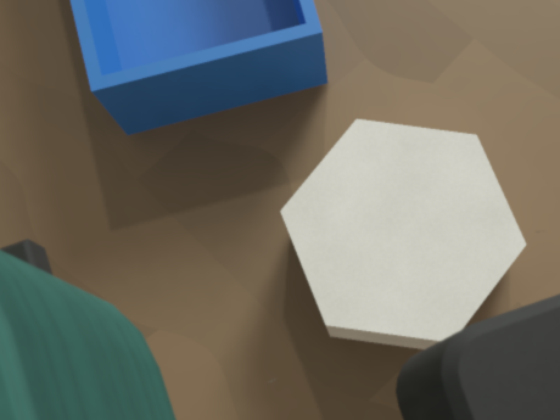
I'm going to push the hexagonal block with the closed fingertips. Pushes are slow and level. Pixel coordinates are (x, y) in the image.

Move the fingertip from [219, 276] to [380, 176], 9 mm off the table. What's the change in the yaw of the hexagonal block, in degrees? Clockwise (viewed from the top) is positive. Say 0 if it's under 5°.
36
